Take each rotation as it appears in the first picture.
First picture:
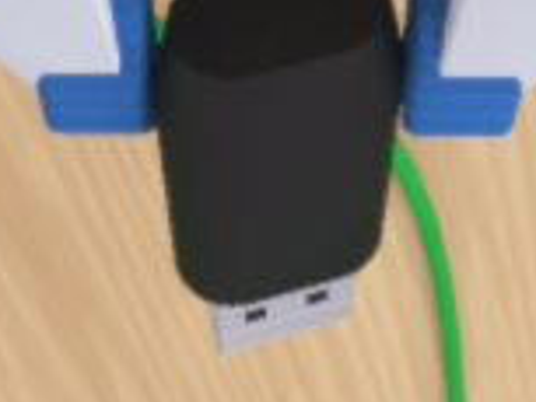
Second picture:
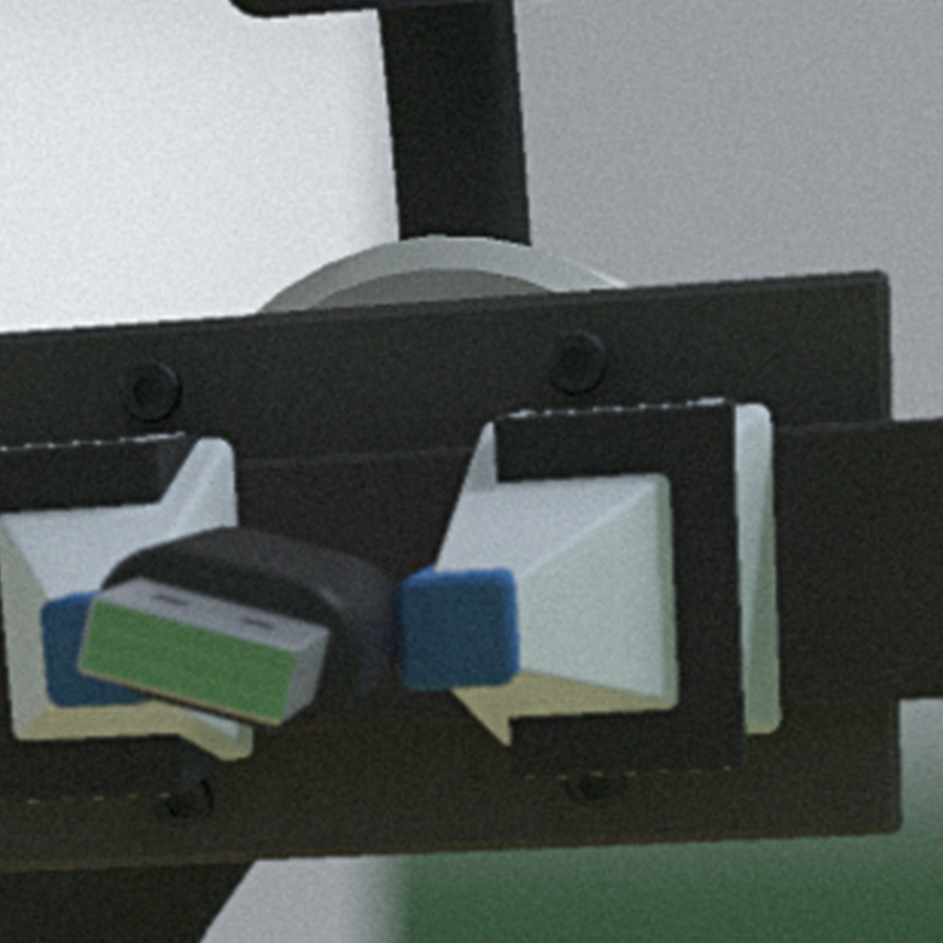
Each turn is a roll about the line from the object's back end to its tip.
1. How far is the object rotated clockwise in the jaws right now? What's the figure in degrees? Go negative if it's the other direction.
-17.7

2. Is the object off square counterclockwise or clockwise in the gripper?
counterclockwise

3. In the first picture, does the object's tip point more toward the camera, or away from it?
away
